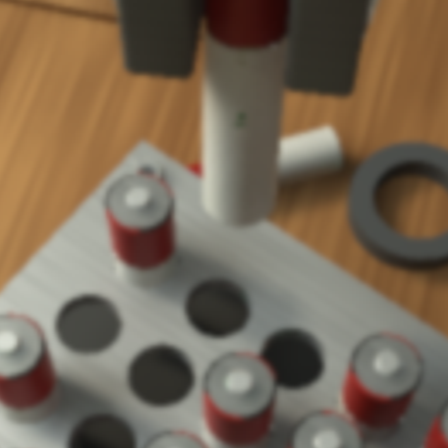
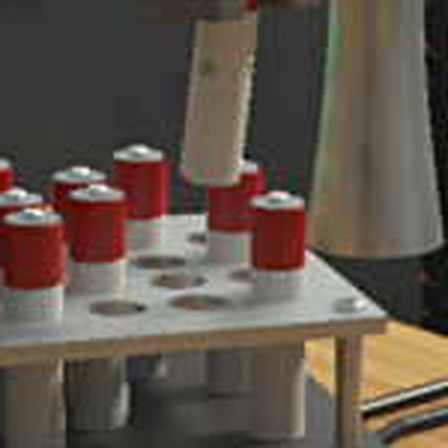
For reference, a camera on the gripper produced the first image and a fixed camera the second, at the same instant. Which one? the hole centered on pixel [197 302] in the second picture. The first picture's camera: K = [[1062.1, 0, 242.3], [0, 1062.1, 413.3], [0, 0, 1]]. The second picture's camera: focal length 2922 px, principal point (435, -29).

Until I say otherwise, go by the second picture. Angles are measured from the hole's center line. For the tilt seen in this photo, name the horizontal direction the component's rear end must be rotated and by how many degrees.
Left, 6°
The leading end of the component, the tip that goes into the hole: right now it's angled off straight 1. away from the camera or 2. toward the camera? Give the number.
1
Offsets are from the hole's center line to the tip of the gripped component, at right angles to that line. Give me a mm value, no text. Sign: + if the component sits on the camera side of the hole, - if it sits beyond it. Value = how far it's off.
5.4
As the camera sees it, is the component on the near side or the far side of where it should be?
the near side
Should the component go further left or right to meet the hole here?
left
